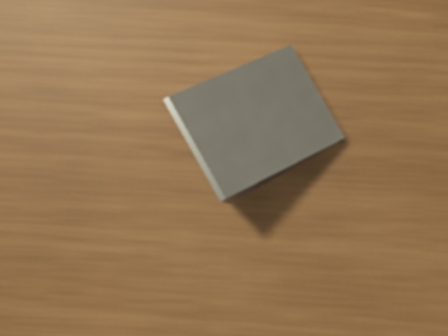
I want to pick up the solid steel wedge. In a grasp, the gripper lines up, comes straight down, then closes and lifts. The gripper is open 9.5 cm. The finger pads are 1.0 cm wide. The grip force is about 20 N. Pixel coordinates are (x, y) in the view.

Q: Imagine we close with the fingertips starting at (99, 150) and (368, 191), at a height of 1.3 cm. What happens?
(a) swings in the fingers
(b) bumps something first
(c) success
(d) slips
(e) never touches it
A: d
